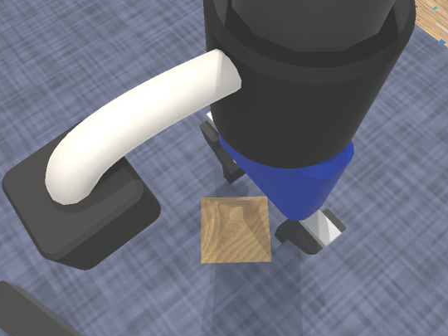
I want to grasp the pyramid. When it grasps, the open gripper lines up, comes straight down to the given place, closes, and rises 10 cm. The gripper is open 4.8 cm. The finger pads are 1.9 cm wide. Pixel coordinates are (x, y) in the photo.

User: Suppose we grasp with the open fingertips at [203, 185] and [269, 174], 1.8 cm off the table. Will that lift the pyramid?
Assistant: No
